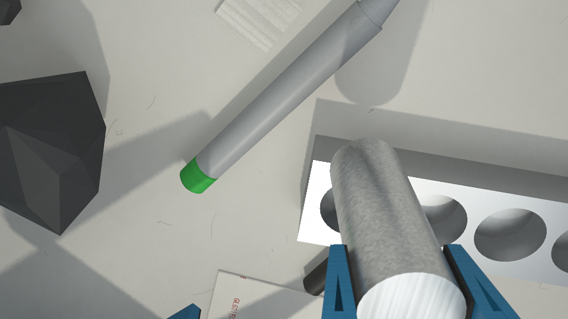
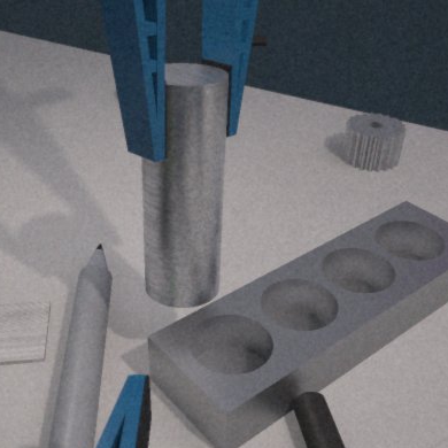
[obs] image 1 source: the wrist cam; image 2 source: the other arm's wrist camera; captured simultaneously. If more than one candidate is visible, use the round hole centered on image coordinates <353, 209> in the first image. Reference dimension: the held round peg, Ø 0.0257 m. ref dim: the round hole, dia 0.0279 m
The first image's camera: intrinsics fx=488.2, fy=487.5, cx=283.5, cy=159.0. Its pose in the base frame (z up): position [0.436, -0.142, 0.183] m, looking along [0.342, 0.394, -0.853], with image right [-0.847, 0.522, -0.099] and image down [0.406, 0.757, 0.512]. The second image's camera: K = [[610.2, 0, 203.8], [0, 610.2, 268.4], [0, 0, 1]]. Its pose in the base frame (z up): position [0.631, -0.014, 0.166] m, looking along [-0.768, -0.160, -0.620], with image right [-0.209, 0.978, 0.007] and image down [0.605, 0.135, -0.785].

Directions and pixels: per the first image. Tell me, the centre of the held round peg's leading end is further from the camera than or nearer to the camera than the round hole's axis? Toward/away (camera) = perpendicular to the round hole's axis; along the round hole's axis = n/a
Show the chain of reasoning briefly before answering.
The first image: tip at (364, 169), round hole at (353, 209)
The second image: tip at (182, 286), round hole at (231, 343)
Let g be the gap along the axis, d the offset away from the first image's camera, and s the offset to the right in the first image
s ≈ 5.0 mm
In the first image it looks -14.3 mm out along the axis: 0.6 g + 0.8 d - 0.02 s = -14.3
In the second image it looks 18.5 mm out along the axis: 0.71 g - 0.38 d + 0.6 s = 18.5
Solving: g = 8.8 mm, d = -24.3 mm
So: nearer
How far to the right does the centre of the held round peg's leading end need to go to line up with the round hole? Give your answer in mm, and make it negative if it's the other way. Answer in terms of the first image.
-5.0
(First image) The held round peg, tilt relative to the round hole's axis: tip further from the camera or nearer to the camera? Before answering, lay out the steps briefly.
Tip at (364, 169)
50 mm back along its center line: (391, 255)
If it were straight, that would be at (372, 265)
The difference has a component of 7.9 px nearer to the camera
At about 2.74 px/mm, that's 7.9 / 2.74 = 2.9 mm
Its tail end leans asin(2.9 / 50) = 3° that way, so its tip points further from the camera
So: further
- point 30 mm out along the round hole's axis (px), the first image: (355, 259)
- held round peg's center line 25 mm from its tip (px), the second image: (182, 222)
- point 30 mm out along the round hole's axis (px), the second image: (234, 272)
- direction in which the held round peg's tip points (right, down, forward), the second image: [-0.02, 0.85, 0.52]
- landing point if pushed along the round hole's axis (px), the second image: (182, 305)
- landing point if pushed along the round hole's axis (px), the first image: (363, 157)
